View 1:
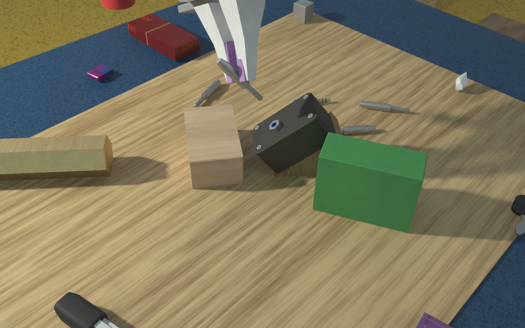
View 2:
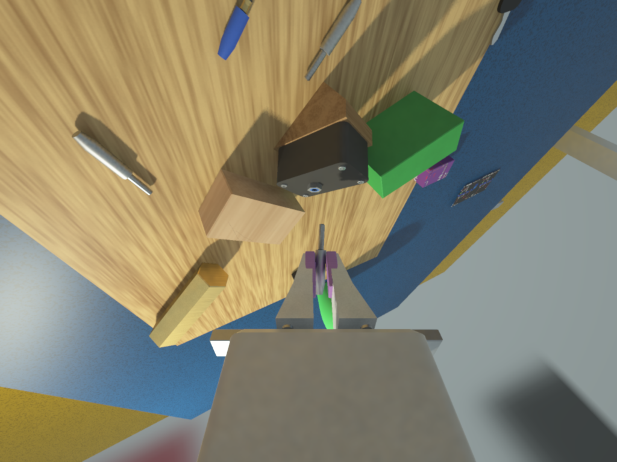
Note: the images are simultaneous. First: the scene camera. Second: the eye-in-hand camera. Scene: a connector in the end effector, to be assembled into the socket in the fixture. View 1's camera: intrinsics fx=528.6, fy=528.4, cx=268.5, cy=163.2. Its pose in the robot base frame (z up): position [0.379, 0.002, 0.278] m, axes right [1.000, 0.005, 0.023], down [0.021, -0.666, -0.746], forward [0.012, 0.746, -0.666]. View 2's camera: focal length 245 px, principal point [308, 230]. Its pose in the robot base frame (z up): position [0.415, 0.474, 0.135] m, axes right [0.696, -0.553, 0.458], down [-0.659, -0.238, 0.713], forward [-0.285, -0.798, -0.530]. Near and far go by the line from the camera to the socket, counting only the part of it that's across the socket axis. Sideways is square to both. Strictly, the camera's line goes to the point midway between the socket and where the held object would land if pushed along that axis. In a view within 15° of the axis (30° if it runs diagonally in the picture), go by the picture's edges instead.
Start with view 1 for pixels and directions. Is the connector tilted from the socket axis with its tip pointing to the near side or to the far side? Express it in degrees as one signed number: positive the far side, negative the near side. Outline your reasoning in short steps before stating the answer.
If it were straight, the connector would be seen about 60° from end-on
It's seen about 59° from end-on
Its tail end leans 60 - 59 = 1° to the near side, so its tip points to the far side
So: 1
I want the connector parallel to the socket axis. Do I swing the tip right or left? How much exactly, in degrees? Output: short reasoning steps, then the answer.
Tip at [261, 99]
30 mm back along its center line: [235, 75]
If it were straight, that would be at [237, 72]
The difference has a component of 3.3 px left
At about 1.37 px/mm, that's 3.3 / 1.37 = 2.4 mm
Its tail end leans asin(2.4 / 30) = 5° that way, so its tip points right
So: 5° left
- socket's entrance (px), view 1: [274, 124]
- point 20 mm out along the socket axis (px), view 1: [259, 108]
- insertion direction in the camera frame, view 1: [0.58, 0.57, 0.58]
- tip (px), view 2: [322, 224]
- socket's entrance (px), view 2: [314, 189]
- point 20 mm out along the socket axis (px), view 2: [314, 216]
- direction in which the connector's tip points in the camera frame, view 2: [0.05, -0.99, 0.13]
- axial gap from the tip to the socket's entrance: 26.4 mm
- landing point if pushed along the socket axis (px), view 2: [322, 188]
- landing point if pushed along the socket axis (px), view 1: [281, 120]
